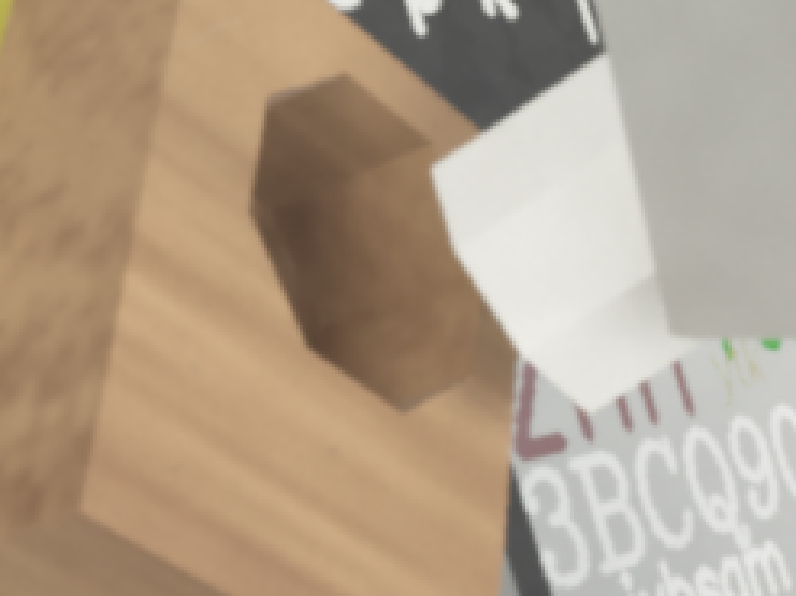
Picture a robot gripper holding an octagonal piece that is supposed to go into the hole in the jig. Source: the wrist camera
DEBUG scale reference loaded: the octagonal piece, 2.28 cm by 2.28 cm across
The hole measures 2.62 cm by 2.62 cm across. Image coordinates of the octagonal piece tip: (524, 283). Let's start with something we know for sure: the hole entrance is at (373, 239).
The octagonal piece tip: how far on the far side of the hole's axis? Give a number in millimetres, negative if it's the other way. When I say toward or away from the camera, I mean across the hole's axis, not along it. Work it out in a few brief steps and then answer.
Leading end at (524, 283), hole at (373, 239)
Gap along the axis ≈ 6.2 mm
Pushed straight in, it lands at (463, 307)
Its miss has a component of 58.7 px further from the camera
Scale that way ≈ 7.13 px/mm
Offset = 58.7 / 7.13 = 8.2 mm
Final answer: 8.2

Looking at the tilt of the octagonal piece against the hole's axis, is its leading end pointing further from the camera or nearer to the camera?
nearer

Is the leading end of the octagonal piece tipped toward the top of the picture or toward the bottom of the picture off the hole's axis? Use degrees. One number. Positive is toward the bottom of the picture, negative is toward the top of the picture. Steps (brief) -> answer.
Leading end at (524, 283)
10 mm back along its center line: (627, 217)
If it were straight, that would be at (627, 245)
The difference has a component of 24.8 px toward the top of the picture
At about 12.72 px/mm, that's 24.8 / 12.72 = 1.9 mm
Its rear end leans asin(1.9 / 10) = 11° that way, so its leading end points toward the bottom of the picture
Final answer: 11

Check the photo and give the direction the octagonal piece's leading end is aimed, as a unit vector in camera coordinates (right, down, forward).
[-0.83, 0.53, 0.17]

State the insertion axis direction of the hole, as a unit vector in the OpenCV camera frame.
[-0.84, 0.31, 0.44]

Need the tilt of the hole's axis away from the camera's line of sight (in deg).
55°
